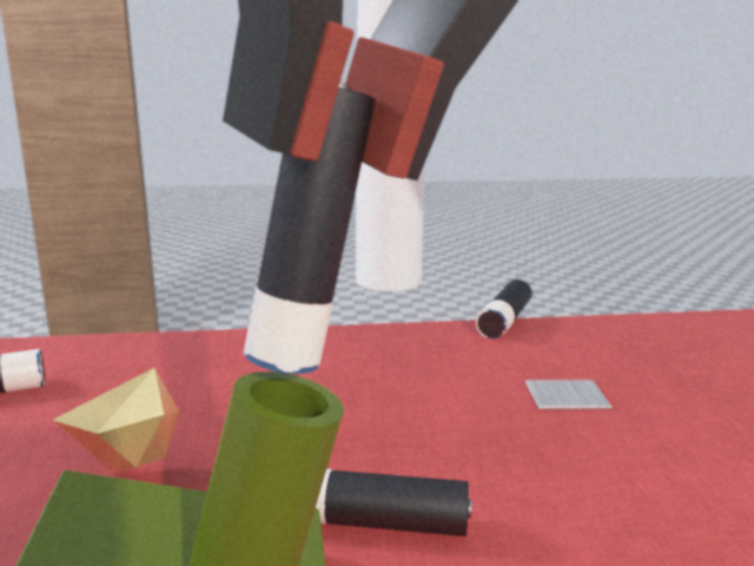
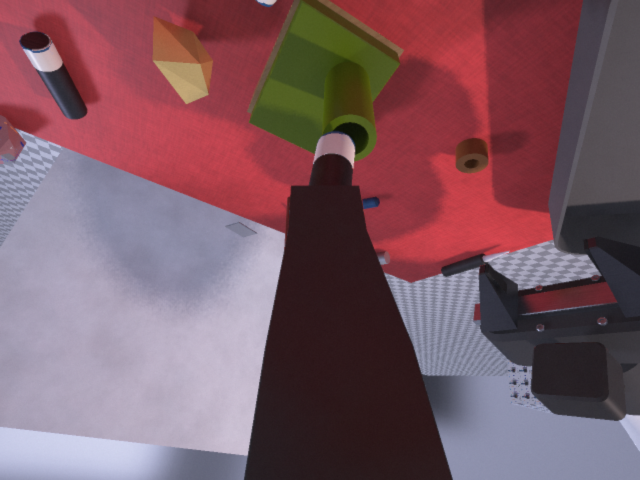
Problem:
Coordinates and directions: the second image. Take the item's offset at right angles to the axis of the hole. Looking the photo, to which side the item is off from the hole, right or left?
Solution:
Left

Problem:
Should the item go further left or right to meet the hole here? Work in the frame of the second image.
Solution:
right

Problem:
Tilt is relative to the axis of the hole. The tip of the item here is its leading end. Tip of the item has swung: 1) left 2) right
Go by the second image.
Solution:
2

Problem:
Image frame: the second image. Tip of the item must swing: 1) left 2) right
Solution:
1

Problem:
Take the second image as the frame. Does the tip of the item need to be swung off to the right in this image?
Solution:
No.
